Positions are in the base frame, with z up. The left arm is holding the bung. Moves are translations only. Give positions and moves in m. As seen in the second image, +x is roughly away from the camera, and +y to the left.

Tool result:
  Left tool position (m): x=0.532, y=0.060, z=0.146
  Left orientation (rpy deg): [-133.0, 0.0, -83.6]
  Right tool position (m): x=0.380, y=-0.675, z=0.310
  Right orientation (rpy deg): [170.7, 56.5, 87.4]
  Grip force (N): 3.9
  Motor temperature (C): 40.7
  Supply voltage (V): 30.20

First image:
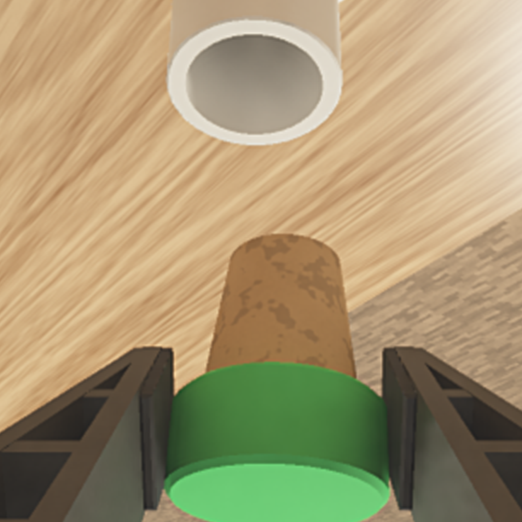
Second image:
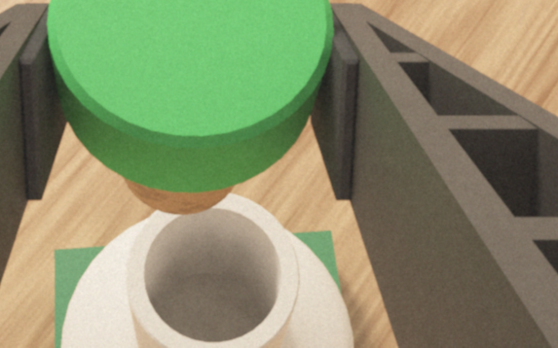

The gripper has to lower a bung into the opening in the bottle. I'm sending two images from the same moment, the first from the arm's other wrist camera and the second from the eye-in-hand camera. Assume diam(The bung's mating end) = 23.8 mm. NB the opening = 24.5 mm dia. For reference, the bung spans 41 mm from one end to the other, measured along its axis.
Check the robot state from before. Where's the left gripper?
x=0.532, y=0.060, z=0.146
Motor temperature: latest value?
40.7 C
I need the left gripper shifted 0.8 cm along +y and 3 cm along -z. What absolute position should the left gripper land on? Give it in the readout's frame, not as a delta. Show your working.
Now at x=0.532, y=0.060, z=0.146
Move by x=0.000, y=0.008, z=-0.030
x: 0.532 + 0.000 = 0.532
y: 0.060 + 0.008 = 0.068
z: 0.146 - 0.030 = 0.116
Answer: x=0.532, y=0.068, z=0.116
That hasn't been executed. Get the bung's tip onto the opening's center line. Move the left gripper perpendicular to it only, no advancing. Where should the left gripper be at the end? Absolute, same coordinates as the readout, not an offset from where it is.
x=0.524, y=0.054, z=0.146
